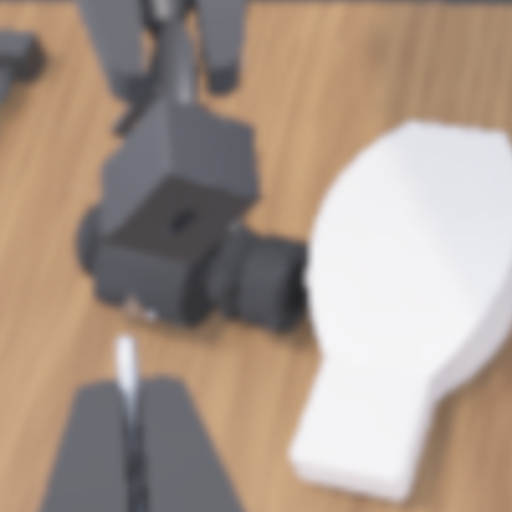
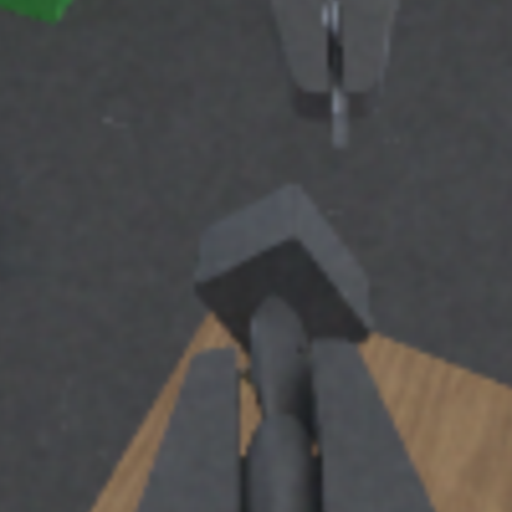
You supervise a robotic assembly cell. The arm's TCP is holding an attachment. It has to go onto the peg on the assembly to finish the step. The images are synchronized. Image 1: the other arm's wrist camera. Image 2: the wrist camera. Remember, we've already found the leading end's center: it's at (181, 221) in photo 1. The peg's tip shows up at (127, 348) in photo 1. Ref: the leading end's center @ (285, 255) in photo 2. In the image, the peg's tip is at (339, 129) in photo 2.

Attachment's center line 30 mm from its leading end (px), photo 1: (167, 24)
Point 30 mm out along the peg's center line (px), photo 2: (352, 278)

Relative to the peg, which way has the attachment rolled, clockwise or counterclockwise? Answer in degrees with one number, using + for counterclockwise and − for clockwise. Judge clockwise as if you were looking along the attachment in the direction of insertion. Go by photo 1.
31
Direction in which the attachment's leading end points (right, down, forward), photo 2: [-0.07, -0.47, 0.88]

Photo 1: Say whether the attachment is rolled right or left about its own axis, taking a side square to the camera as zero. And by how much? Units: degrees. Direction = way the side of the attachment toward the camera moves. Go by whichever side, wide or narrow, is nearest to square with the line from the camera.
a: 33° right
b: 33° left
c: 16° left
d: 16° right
a

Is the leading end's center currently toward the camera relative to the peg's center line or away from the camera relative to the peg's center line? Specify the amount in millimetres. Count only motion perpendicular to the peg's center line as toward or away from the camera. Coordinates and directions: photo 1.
Away, 5.3 mm

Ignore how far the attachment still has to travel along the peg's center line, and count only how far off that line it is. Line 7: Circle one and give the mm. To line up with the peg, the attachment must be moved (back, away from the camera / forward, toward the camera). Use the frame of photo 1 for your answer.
Forward, toward the camera, 5.3 mm
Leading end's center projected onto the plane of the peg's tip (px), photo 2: (283, 167)
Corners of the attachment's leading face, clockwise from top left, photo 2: (197, 231), (295, 179), (370, 279), (275, 327)
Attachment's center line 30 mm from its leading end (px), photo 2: (282, 441)

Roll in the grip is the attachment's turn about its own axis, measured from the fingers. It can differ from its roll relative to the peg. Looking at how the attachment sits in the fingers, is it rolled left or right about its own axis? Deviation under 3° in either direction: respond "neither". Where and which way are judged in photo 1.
Right

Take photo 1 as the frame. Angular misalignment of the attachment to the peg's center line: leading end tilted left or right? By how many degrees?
Left, 1°
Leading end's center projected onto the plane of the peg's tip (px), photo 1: (195, 366)
